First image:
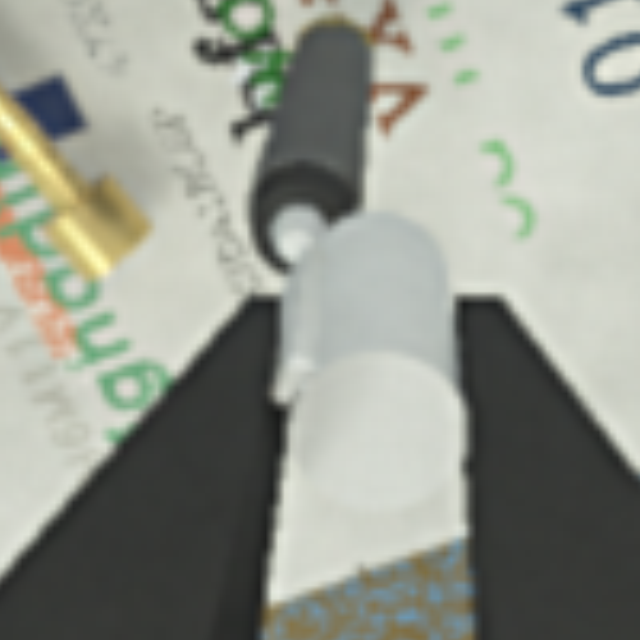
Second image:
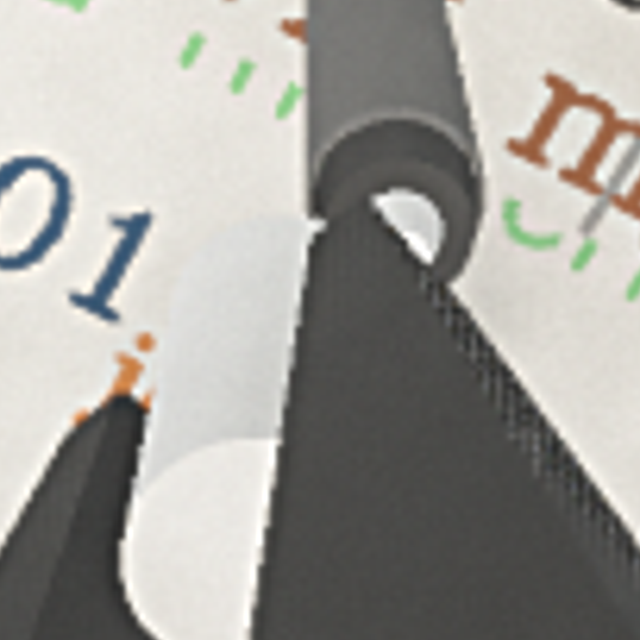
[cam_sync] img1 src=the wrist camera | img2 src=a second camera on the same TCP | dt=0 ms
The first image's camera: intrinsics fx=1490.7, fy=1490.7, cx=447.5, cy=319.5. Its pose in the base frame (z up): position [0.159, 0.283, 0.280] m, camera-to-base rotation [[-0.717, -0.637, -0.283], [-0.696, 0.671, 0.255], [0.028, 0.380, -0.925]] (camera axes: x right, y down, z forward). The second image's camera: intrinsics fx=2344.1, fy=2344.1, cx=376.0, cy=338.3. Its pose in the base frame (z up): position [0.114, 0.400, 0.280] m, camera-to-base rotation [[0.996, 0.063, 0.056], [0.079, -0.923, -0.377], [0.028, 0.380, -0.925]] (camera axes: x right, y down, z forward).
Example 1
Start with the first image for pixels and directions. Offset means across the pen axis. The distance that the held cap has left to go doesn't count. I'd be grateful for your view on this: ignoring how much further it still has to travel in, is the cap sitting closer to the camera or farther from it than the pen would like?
farther
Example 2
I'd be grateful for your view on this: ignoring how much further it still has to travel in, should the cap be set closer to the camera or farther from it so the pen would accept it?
closer
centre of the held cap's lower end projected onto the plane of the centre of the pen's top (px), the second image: [282, 304]
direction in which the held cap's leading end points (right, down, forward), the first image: [-0.05, -0.39, 0.92]
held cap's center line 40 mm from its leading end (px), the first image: [378, 428]
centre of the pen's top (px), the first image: [296, 247]
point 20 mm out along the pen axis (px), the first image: [284, 308]
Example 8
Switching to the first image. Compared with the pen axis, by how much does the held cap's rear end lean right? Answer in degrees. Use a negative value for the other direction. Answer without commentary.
1.1
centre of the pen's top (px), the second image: [402, 256]
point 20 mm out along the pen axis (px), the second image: [413, 354]
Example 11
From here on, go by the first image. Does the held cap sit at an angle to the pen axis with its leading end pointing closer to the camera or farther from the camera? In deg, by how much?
closer, 0.7 degrees
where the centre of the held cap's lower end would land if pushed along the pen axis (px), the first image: [377, 269]
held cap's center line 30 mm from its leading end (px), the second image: [267, 486]
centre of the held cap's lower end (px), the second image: [281, 317]
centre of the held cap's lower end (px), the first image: [377, 277]
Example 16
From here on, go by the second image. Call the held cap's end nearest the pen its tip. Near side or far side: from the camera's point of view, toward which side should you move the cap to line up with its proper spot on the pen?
Near side
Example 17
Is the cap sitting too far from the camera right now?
Yes
